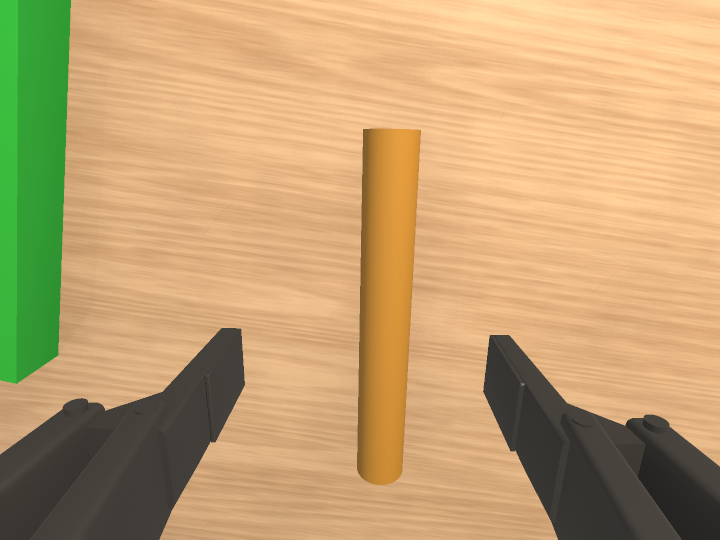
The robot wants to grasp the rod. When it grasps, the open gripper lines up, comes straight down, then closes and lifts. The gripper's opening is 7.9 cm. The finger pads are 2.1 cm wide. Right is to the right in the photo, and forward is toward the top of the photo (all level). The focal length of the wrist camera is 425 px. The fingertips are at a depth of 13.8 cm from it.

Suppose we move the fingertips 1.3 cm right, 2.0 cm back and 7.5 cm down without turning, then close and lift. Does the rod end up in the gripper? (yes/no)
no

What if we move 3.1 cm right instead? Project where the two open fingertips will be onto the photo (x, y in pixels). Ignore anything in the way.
(336, 358) and (581, 364)

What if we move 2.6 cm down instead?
(262, 324) and (468, 329)

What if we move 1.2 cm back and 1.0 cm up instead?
(237, 405) and (491, 412)

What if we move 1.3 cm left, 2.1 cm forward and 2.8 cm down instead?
(226, 270) and (436, 275)

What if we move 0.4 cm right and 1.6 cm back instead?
(257, 400) and (492, 406)

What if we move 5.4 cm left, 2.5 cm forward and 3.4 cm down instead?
(126, 255) and (328, 260)

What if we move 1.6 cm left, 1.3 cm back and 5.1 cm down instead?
(242, 327) and (417, 331)

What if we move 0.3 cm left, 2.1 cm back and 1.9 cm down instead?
(252, 382) and (459, 388)
